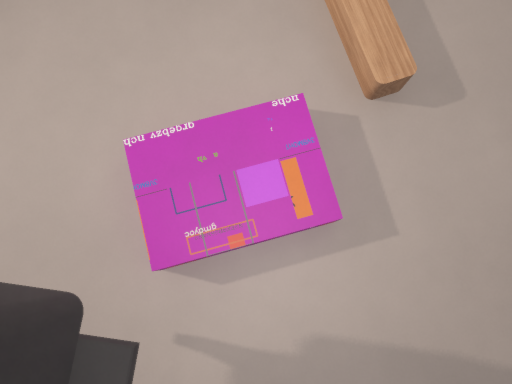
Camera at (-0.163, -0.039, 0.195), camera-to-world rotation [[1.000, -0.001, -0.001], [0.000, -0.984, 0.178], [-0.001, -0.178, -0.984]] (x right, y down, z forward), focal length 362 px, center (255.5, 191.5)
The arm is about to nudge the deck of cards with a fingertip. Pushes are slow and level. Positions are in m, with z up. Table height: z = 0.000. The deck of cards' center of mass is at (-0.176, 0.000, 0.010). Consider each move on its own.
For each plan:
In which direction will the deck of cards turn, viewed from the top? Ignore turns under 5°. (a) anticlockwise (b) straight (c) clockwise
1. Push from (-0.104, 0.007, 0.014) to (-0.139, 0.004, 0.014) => b
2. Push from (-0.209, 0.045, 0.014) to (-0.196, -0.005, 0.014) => a
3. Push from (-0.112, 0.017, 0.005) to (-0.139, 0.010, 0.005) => b
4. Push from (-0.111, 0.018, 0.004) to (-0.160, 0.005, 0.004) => b
